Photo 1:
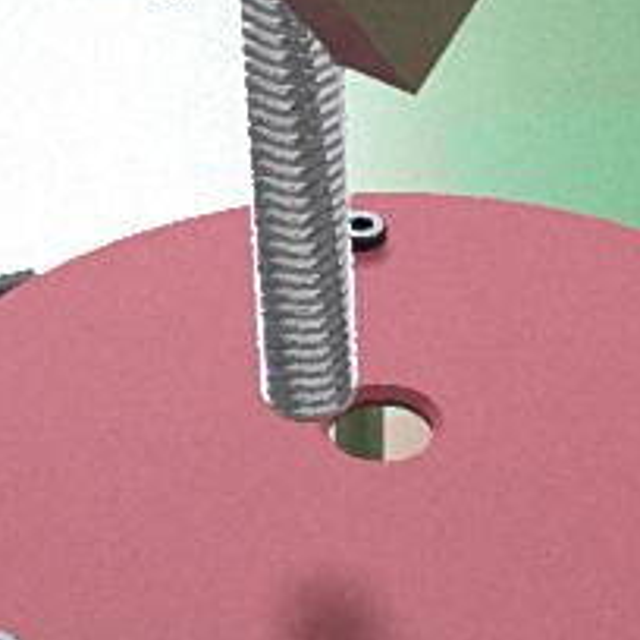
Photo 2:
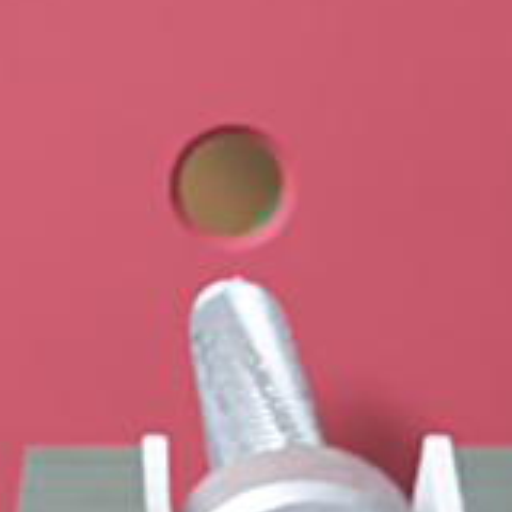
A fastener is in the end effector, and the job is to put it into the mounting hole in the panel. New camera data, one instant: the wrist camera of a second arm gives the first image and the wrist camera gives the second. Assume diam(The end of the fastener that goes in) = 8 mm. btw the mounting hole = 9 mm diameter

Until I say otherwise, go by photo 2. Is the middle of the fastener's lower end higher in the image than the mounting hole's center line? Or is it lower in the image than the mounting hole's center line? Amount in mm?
9.9 mm lower
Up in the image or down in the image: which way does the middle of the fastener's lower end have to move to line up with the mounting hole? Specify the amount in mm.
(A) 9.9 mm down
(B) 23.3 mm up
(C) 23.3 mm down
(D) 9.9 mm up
D
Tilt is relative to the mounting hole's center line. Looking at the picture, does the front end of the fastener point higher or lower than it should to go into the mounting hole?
higher
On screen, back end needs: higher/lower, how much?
Higher, 5°
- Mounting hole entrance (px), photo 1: (381, 421)
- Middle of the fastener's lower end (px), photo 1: (310, 394)
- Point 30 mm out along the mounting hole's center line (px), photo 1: (384, 125)
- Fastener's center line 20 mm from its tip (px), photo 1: (300, 201)
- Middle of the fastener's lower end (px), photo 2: (236, 323)
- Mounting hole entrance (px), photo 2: (232, 188)
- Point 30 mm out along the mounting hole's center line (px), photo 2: (257, 255)
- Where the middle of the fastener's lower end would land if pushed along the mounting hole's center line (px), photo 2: (230, 300)
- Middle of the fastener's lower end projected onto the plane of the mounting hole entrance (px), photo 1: (310, 478)
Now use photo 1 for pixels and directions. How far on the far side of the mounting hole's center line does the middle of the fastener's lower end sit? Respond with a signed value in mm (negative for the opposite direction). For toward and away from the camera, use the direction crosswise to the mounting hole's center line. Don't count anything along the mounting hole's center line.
-7.9
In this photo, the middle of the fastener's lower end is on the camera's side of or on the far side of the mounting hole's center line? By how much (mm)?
7.9 mm to the camera's side
